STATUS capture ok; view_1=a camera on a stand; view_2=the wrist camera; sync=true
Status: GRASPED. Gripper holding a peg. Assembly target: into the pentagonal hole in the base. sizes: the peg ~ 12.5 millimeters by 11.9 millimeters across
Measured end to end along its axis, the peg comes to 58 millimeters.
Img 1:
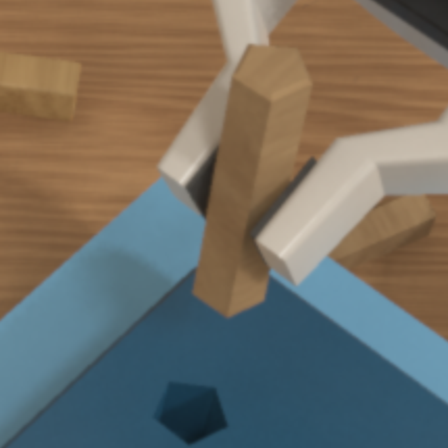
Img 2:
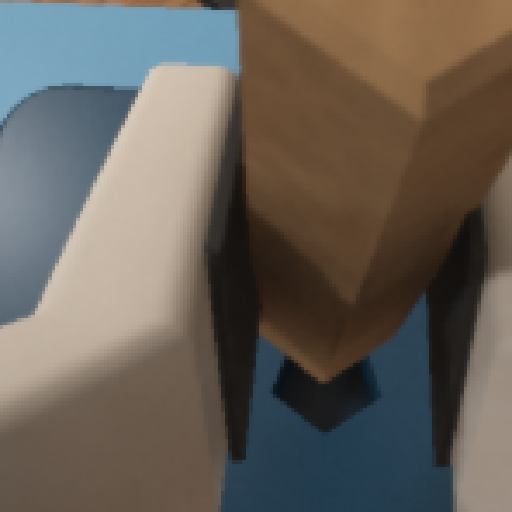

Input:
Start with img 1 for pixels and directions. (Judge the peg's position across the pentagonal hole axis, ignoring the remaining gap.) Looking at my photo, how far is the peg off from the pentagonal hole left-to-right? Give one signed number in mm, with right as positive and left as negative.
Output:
+0.7 mm
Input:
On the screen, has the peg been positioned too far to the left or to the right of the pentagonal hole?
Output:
It has been positioned too far to the right.
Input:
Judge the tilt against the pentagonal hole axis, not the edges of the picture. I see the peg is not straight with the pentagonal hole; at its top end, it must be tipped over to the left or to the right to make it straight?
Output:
It must be tipped to the right.
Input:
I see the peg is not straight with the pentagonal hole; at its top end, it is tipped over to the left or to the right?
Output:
It is tipped to the left.
